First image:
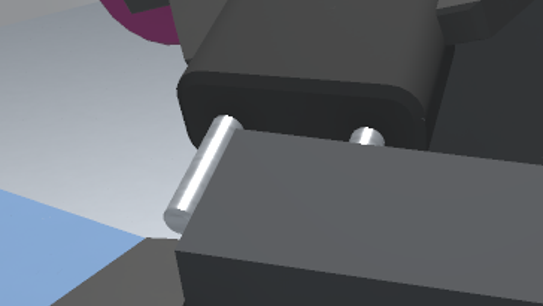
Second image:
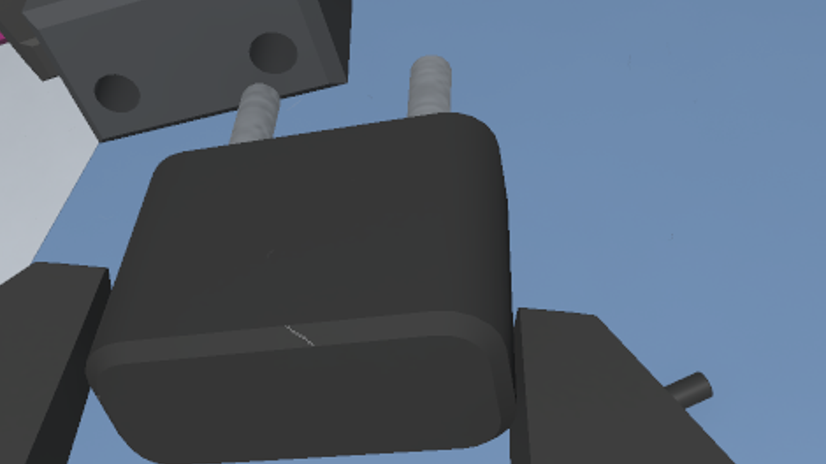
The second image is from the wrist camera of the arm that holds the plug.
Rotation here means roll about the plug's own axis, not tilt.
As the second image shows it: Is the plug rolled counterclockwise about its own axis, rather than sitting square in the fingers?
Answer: Yes
